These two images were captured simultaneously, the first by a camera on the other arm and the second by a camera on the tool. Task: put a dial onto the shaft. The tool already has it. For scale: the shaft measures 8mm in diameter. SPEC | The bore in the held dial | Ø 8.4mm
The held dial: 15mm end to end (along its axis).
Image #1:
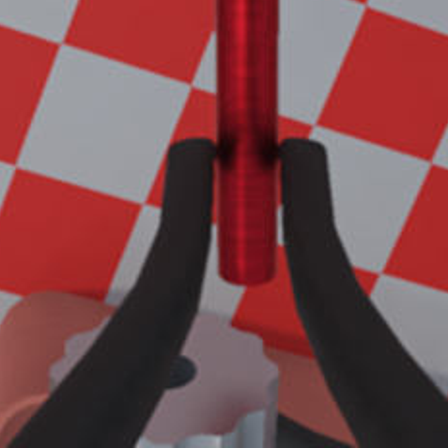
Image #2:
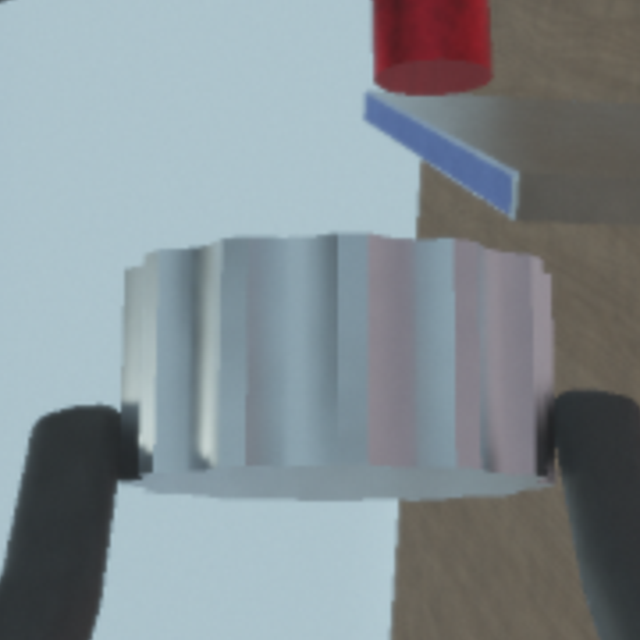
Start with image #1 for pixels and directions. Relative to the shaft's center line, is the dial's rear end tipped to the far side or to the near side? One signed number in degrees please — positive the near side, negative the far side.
1.7
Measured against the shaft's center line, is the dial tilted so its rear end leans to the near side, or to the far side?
Near side
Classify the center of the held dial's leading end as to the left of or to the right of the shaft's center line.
Left
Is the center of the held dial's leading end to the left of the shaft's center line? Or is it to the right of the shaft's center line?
Left
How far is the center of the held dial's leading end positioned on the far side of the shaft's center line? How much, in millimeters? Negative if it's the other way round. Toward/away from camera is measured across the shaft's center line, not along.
-6
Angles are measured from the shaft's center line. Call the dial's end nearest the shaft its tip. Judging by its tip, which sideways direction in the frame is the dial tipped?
Right
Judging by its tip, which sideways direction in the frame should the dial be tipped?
Left
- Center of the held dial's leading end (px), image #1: [165, 370]
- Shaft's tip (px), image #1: [247, 270]
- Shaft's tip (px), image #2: [433, 78]
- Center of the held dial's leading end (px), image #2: [338, 274]
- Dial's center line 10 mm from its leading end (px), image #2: [338, 418]
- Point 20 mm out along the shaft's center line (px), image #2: [446, 375]
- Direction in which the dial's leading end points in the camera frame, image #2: [0.00, -0.96, 0.27]
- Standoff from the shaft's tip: 11 mm
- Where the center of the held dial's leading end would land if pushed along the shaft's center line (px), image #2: [334, 126]
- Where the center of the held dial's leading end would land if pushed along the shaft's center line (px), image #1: [163, 298]
